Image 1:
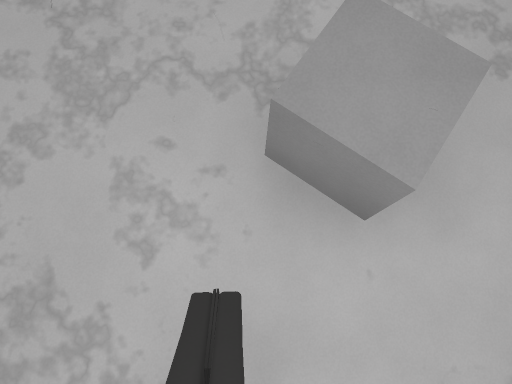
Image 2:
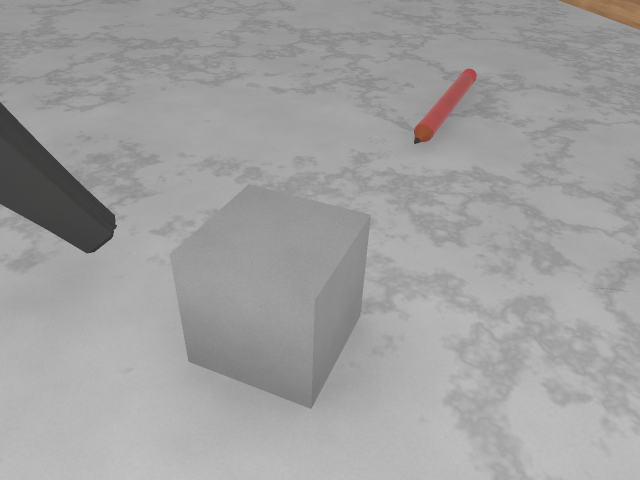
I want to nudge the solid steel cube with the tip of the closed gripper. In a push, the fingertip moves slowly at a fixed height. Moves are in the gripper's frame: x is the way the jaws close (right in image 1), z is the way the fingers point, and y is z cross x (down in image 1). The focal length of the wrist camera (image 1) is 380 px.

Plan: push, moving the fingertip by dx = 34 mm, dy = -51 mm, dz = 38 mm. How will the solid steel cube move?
It slides, and turns clockwise by about 25° (seen from above).
